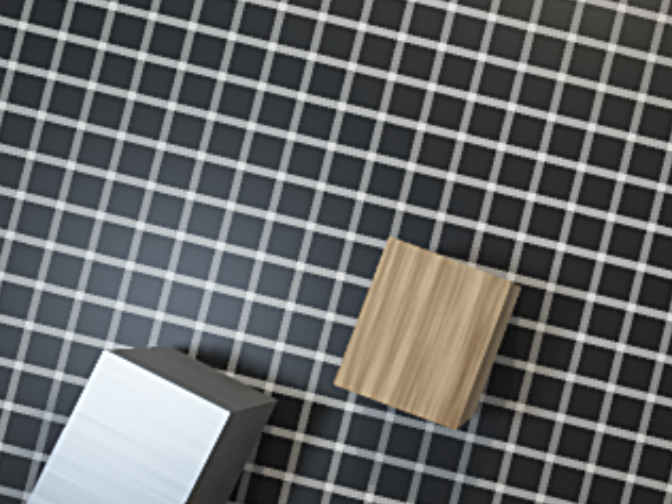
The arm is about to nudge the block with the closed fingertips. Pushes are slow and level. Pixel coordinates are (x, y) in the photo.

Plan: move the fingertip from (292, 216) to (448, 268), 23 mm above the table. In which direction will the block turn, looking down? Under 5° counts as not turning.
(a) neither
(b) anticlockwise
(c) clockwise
c

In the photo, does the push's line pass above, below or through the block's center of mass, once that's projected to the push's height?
Above it

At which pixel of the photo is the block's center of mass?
(434, 332)
